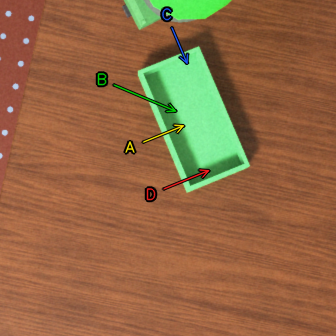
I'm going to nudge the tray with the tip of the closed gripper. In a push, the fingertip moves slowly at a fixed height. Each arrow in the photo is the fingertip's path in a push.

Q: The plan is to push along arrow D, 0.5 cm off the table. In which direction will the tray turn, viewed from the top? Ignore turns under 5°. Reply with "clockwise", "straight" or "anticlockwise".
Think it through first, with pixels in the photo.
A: The push goes from (163, 189) to (208, 170).
In the photo, it goes mostly right.
The center of mass is at (192, 120).
The push's line passes below the center of mass.
Pushing right, below the center of mass, turns it counterclockwise.
Answer: anticlockwise
